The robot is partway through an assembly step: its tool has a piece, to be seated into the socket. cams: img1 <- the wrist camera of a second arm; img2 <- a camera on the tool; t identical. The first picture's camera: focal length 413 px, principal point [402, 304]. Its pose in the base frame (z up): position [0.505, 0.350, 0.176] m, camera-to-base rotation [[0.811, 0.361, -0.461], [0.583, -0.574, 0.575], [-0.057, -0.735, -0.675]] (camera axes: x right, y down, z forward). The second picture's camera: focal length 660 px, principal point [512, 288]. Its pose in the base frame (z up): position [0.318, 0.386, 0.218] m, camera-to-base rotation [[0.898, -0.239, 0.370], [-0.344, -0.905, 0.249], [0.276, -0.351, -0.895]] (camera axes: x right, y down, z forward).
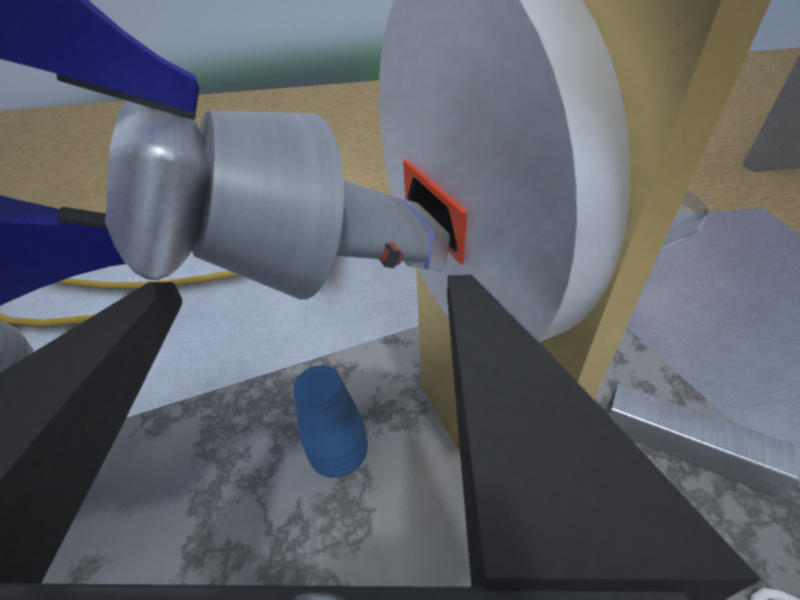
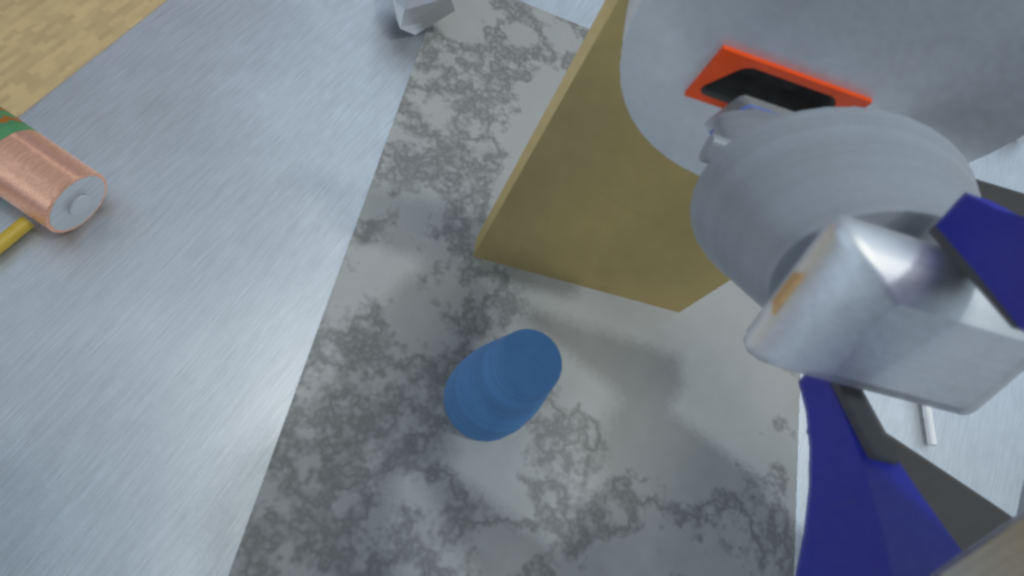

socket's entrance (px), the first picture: [430, 209]
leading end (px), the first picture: [427, 232]
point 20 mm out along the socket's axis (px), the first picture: [369, 226]
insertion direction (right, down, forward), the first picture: [0.91, -0.31, 0.26]
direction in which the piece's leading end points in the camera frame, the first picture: [0.83, 0.07, 0.55]
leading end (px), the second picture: [770, 124]
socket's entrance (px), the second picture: [776, 98]
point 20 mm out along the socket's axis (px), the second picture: [776, 169]
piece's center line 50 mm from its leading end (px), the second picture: [851, 242]
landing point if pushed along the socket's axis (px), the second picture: [770, 116]
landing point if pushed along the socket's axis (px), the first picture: [434, 229]

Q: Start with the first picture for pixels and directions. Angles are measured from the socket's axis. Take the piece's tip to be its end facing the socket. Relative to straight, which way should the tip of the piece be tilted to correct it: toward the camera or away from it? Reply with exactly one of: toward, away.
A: toward

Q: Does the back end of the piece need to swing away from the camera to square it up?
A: Yes

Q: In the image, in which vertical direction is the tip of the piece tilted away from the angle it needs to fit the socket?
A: Down

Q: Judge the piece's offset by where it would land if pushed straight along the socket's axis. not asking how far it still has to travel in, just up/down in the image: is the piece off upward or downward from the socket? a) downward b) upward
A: a

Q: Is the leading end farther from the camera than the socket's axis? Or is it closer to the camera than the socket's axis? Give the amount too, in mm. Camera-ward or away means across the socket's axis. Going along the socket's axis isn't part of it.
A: farther, 1 mm

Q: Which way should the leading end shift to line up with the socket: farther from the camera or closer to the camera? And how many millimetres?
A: closer, 1 mm

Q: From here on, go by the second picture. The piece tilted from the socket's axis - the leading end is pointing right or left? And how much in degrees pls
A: left, 16.3 deg

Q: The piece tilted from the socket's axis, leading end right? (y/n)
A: no
